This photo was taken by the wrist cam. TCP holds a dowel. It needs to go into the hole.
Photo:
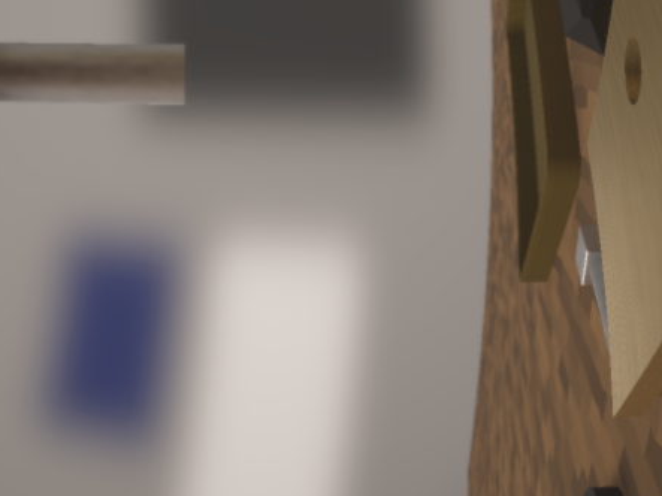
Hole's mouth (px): (632, 70)
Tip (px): (184, 74)
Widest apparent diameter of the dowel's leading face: 60 px
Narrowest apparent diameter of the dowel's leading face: 0 px
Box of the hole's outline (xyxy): [624, 35, 641, 104]
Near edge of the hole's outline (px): (641, 69)
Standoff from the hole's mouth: 73 mm
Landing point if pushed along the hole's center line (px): (627, 67)
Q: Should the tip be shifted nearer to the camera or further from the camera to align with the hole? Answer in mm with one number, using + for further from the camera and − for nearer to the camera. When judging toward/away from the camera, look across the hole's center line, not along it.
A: -4
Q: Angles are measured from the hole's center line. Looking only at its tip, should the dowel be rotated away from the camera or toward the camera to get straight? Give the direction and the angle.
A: Toward the camera, 20°
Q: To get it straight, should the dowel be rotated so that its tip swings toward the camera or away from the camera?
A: Toward the camera
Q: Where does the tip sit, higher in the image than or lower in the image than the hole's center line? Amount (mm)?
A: 0 mm
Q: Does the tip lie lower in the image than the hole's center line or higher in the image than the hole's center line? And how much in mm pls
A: 0 mm
